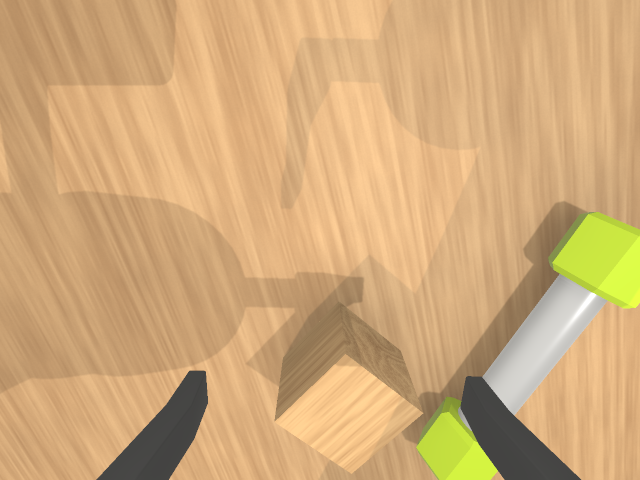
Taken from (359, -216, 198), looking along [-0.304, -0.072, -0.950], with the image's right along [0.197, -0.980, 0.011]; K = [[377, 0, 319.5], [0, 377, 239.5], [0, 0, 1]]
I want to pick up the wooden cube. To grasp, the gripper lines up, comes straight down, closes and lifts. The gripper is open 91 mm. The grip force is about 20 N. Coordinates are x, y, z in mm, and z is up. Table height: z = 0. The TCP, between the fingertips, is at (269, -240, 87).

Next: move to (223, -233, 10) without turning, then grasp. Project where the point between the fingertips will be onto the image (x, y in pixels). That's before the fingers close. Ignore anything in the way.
(300, 360)

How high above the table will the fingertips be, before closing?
10 mm

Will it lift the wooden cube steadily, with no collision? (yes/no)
no
